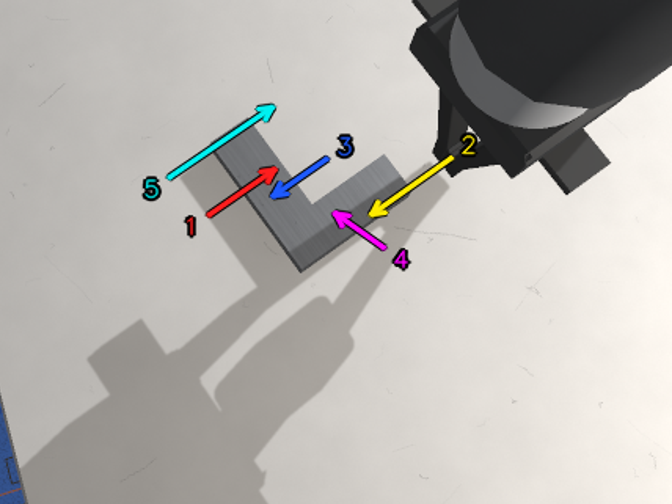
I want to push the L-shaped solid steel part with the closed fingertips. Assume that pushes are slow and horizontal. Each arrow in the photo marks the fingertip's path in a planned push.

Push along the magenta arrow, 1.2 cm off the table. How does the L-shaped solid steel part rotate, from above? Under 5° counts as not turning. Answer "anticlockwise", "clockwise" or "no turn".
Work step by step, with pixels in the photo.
The push goes from [383, 247] to [335, 213].
In the photo, it goes mostly left.
The center of mass is at [305, 197].
The push's line passes through the center of mass.
Pushing left, through the center of mass, slides it with almost no turn.
Answer: no turn
